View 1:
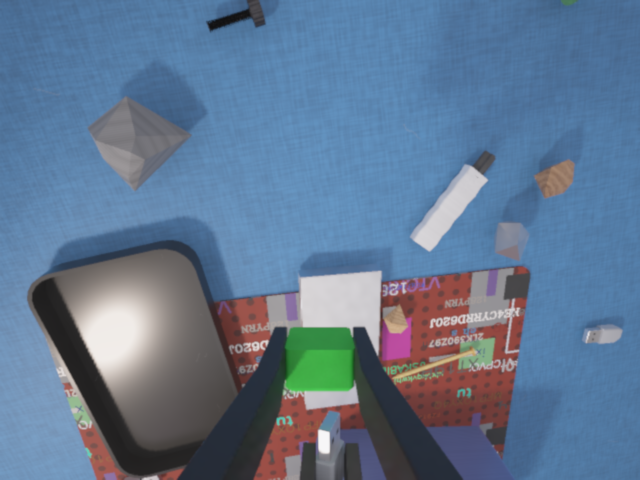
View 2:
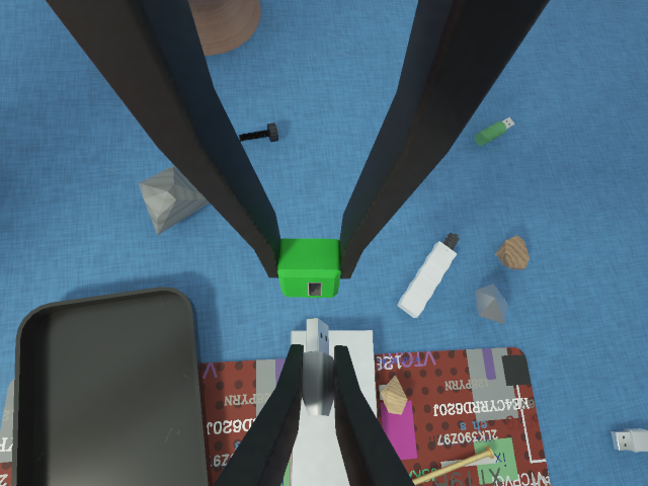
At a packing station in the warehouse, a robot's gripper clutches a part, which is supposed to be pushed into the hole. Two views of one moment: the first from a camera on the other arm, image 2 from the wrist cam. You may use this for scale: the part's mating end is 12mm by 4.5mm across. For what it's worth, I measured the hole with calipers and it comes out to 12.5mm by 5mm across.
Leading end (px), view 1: (329, 420)
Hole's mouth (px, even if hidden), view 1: (325, 377)
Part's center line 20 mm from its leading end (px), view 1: (330, 468)
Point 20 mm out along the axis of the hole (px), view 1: (325, 427)
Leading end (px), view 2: (317, 322)
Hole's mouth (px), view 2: (314, 289)
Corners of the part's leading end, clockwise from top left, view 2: (306, 318), (317, 317), (328, 325), (317, 326)
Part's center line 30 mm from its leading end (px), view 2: (318, 409)
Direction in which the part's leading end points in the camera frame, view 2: [-0.02, -0.89, 0.46]
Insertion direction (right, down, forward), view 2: [0.00, -0.86, 0.51]
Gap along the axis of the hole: 15 mm
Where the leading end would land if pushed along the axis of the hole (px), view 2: (318, 285)
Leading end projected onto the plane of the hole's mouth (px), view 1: (329, 381)
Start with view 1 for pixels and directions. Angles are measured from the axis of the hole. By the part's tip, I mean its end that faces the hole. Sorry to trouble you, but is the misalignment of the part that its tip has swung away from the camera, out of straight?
No
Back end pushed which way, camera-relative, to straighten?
Toward the camera.
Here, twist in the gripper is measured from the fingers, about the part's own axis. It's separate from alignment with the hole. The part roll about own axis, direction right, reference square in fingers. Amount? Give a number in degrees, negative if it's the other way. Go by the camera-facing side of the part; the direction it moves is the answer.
-21
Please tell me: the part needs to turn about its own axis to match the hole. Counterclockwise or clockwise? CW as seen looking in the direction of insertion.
Clockwise
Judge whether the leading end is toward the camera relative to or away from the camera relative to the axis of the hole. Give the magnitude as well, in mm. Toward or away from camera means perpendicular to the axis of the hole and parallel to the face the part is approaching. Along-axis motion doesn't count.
Toward, 4 mm
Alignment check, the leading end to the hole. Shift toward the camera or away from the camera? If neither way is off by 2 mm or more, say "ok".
Away
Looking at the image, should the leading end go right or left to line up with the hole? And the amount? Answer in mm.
Left, 1 mm
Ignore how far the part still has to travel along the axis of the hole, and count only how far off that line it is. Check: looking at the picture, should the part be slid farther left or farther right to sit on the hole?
Farther left
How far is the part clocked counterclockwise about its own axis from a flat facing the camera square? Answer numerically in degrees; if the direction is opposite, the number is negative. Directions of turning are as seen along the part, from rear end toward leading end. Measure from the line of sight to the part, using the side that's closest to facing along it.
20
